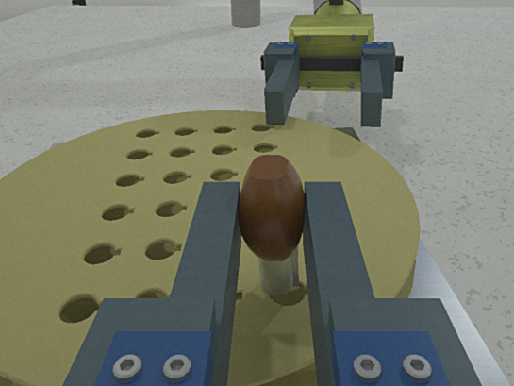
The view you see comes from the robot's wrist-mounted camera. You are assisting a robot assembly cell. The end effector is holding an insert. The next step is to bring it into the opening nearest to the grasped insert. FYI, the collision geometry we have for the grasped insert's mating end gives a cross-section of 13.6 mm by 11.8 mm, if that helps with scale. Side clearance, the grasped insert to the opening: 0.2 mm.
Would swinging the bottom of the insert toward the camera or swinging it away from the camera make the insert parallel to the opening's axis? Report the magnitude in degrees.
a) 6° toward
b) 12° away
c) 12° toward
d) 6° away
a
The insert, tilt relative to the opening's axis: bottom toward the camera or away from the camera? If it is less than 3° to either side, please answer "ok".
Away
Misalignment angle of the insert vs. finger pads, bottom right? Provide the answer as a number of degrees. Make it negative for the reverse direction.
3
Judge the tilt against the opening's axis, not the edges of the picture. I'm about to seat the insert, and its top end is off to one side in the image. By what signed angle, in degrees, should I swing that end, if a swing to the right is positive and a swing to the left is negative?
2°
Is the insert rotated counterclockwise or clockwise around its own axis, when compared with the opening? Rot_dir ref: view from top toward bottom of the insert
Clockwise
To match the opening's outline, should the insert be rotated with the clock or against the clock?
against
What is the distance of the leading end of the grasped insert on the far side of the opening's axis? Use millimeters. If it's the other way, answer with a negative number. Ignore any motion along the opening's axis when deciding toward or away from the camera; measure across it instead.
3
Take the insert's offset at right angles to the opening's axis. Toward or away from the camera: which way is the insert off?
Away from the camera
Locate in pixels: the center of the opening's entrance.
(287, 291)
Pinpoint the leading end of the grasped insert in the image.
(277, 282)
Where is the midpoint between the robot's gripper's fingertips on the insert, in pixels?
(272, 211)
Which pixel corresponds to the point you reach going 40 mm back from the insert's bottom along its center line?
(271, 192)
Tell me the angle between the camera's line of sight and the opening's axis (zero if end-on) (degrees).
46°
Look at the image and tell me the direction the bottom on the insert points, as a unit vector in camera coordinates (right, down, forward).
[0.05, 0.87, 0.48]
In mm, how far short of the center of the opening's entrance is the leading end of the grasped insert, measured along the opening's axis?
1 mm
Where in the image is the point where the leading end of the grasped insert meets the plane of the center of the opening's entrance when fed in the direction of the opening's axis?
(277, 284)
